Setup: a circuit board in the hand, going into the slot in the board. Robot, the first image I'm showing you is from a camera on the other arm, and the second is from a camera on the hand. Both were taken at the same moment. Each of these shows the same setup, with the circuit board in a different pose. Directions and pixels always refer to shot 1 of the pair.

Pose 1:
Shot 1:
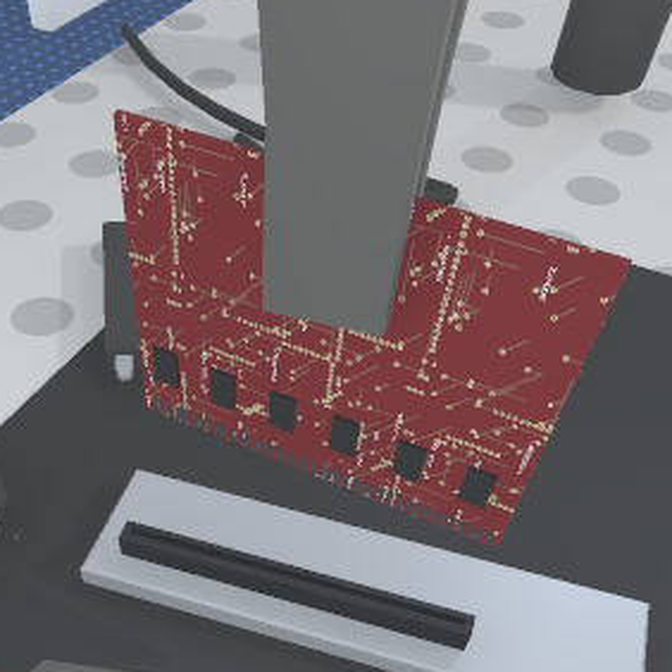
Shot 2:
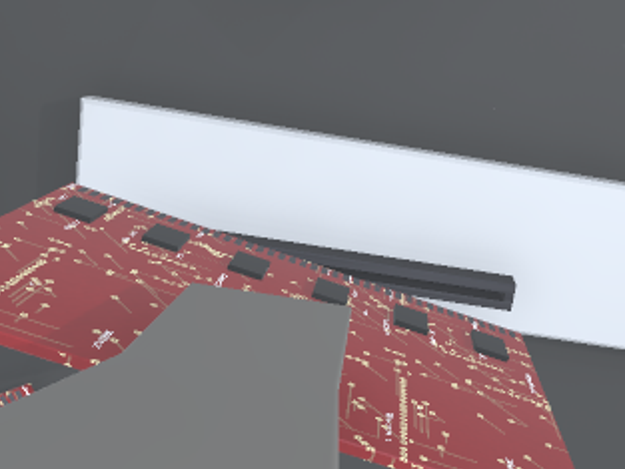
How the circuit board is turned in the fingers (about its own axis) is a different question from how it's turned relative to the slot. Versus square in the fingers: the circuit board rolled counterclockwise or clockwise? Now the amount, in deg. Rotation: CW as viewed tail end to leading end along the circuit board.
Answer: 10° clockwise
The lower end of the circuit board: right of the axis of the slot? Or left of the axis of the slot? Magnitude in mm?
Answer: 1.7 mm right
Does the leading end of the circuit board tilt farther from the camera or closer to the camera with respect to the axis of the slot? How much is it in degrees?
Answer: 0°
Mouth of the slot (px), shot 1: (291, 574)

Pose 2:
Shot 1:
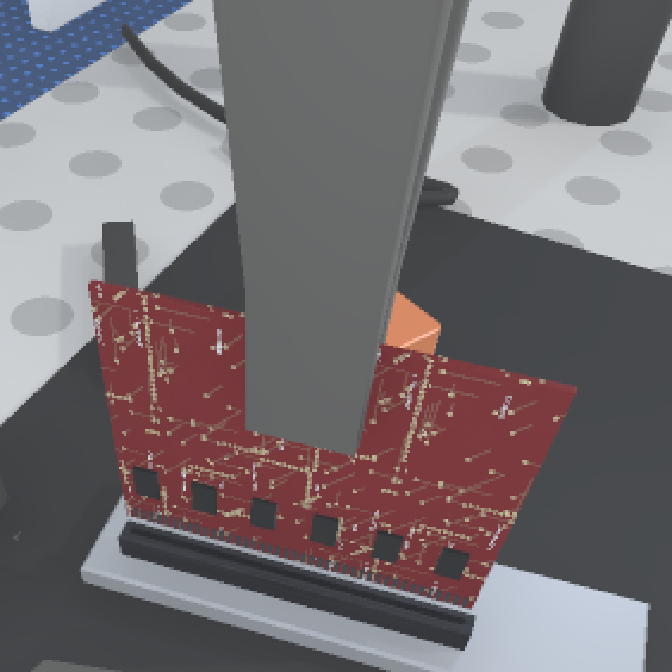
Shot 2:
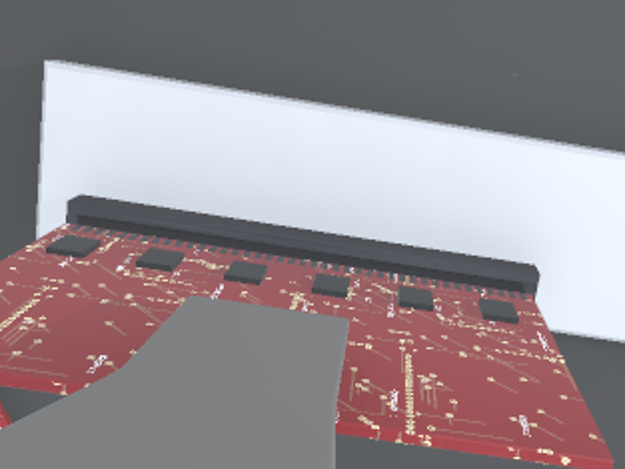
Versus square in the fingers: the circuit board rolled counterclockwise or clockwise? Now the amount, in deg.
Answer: 0°
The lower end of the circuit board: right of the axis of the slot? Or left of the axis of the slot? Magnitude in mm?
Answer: 0.0 mm
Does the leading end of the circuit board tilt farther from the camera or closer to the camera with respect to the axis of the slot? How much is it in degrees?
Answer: 0°
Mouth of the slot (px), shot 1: (291, 574)

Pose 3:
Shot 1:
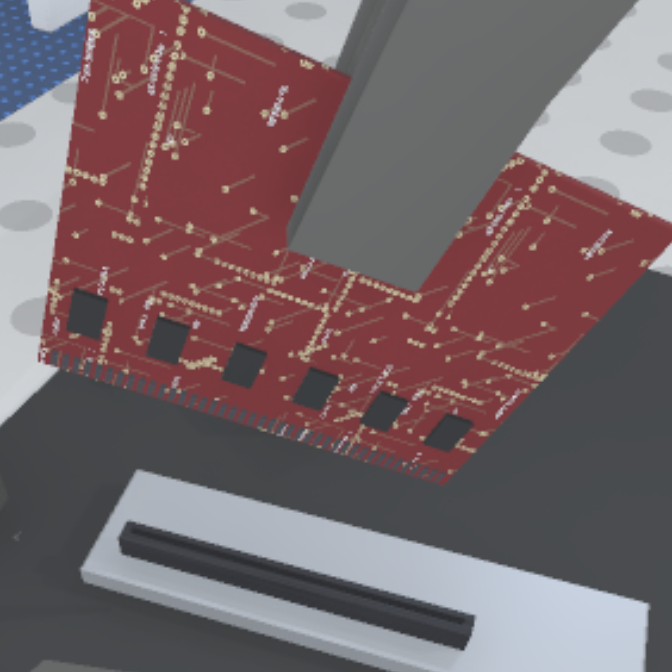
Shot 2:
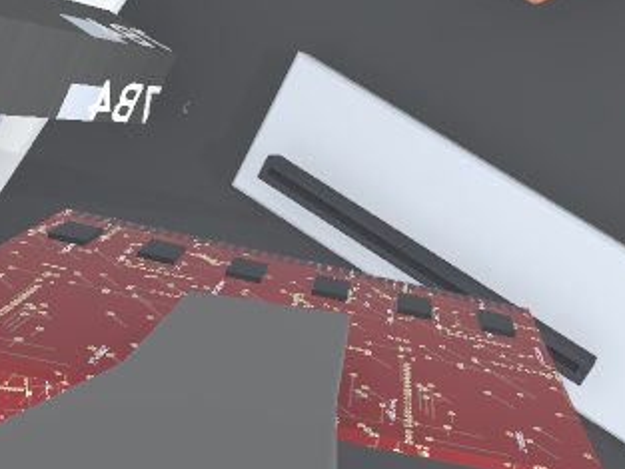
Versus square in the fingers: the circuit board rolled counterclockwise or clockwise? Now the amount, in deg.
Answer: 4° clockwise
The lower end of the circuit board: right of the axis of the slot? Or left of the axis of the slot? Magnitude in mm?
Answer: 10.3 mm left
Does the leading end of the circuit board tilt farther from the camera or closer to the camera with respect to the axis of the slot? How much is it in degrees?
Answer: 4° farther
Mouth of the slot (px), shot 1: (291, 574)

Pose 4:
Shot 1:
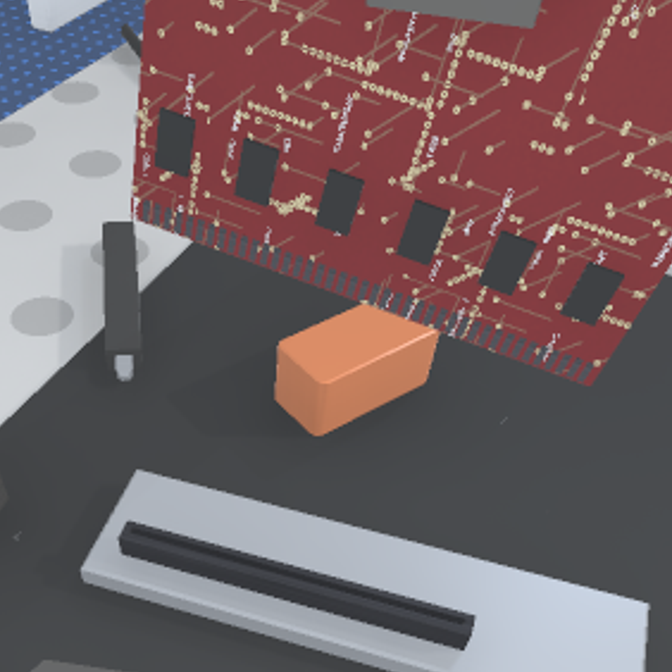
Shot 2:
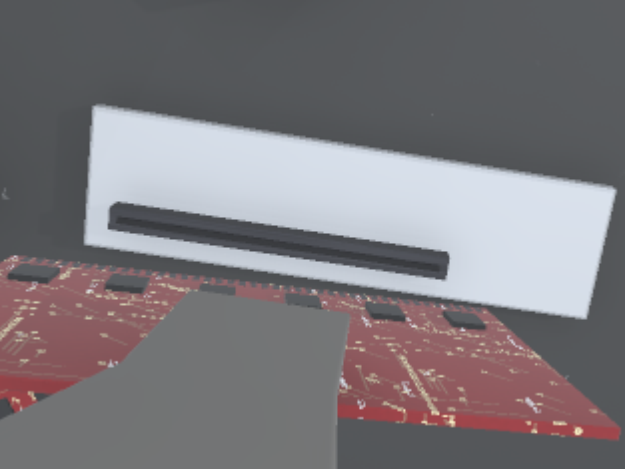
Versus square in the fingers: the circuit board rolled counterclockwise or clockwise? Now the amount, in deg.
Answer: 1° clockwise
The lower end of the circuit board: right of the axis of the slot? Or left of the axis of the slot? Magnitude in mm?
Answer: 5.6 mm right
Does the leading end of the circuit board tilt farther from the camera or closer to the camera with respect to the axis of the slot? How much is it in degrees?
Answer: 5° closer
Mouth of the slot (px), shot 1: (291, 574)
